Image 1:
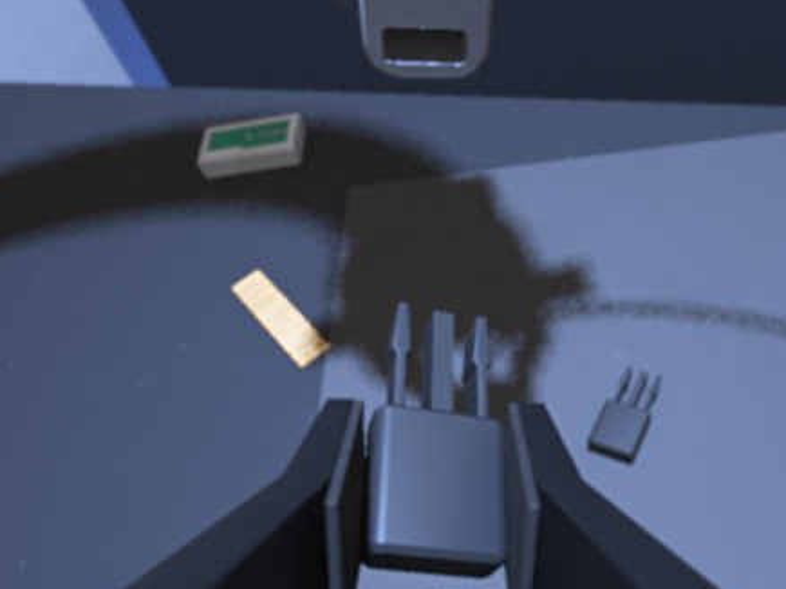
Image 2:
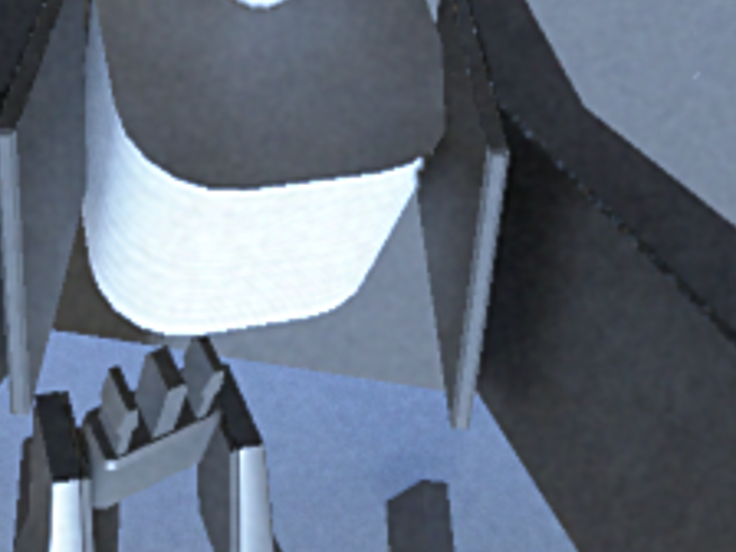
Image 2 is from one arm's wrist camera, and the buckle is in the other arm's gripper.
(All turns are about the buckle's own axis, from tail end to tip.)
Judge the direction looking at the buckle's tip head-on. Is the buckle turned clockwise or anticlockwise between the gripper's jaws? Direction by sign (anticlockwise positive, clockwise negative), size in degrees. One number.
15

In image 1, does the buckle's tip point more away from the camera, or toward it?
away

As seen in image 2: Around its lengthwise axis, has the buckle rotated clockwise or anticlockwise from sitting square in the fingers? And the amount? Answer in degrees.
15 degrees anticlockwise

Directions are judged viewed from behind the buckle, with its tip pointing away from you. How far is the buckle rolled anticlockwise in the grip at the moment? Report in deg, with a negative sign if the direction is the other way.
-15

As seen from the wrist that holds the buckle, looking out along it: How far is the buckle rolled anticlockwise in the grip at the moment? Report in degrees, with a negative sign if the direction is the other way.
-15

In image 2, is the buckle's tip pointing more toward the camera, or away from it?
toward
